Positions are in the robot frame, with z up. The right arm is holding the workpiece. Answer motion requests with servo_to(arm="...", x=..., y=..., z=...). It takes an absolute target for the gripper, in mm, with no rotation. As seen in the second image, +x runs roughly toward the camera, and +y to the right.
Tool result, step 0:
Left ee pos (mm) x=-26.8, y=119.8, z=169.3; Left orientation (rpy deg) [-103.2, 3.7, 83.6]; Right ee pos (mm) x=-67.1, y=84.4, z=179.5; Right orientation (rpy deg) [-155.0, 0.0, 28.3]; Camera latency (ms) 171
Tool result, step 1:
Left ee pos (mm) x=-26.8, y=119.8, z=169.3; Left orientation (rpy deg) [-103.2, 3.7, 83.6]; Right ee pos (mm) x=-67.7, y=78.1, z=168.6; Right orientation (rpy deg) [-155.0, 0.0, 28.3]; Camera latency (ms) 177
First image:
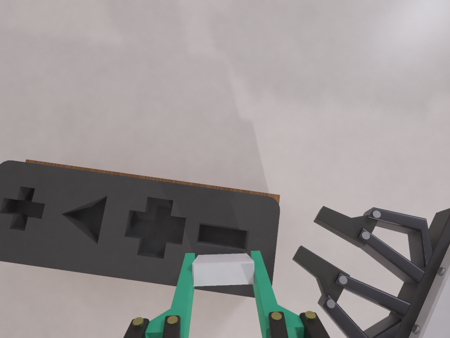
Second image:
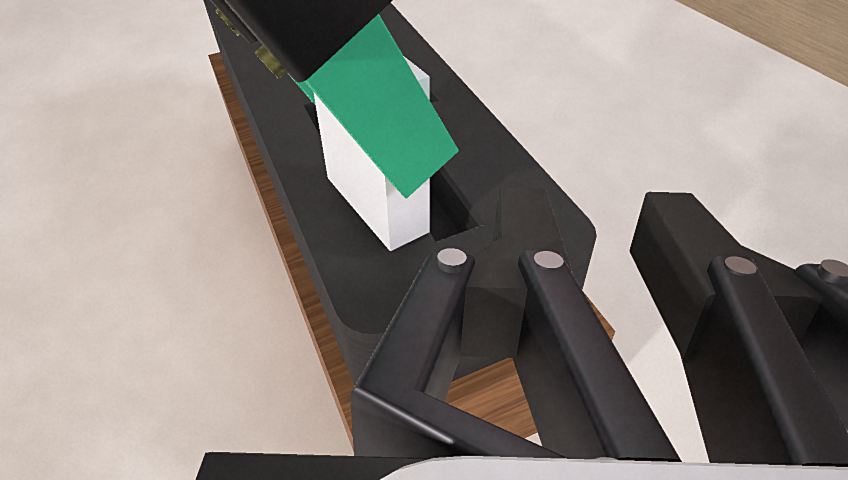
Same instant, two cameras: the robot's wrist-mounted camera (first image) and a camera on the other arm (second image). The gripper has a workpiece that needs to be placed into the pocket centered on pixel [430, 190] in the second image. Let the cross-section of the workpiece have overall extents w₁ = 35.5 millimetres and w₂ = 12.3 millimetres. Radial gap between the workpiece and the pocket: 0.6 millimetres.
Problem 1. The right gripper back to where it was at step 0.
servo_to(arm="right", x=-67.1, y=84.4, z=179.5)
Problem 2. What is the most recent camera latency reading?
177 ms
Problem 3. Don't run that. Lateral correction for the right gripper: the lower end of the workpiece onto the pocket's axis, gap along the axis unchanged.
servo_to(arm="right", x=-76.1, y=94.3, z=168.6)
